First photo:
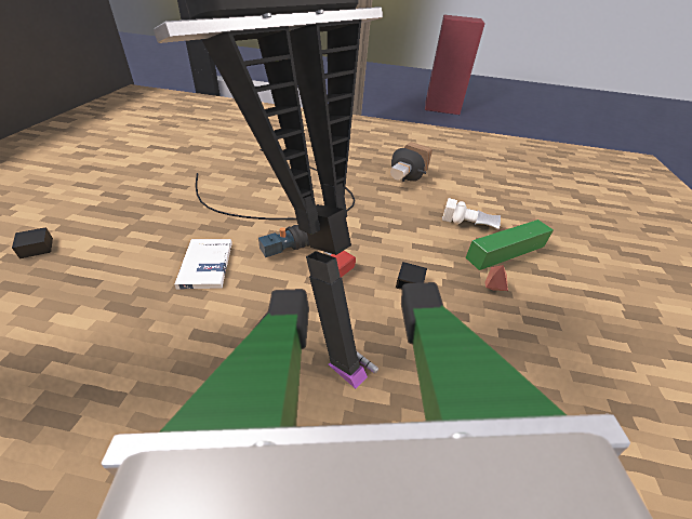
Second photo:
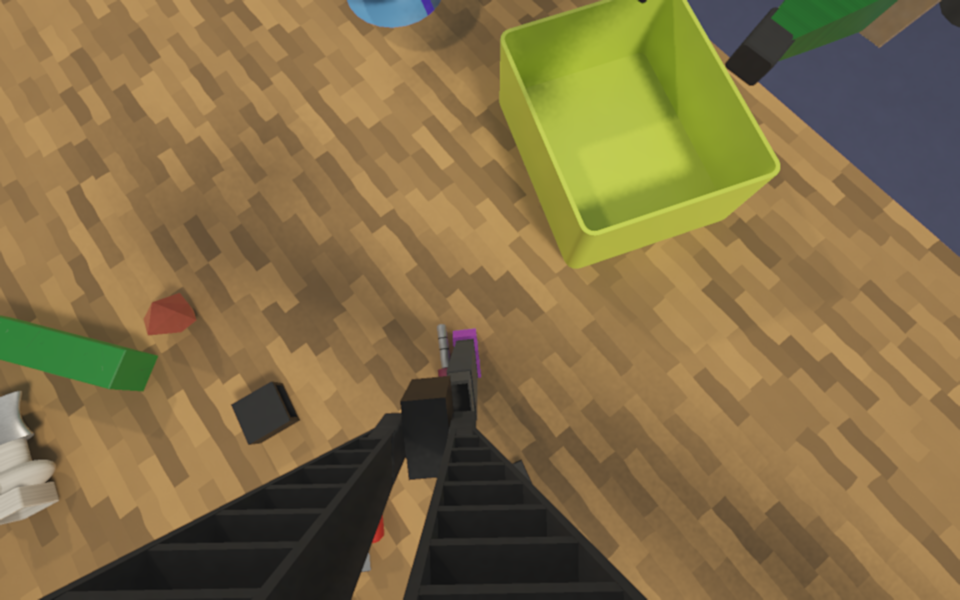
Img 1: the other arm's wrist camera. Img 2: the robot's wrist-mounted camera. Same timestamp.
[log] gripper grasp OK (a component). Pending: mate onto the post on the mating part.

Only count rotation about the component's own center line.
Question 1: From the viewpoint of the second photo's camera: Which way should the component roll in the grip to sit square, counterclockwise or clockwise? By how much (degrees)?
Clockwise, 4°
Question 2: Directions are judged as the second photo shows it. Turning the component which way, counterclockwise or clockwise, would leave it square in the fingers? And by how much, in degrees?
Clockwise, 4°
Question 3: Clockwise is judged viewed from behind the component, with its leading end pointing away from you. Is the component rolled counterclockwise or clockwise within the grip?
Counterclockwise
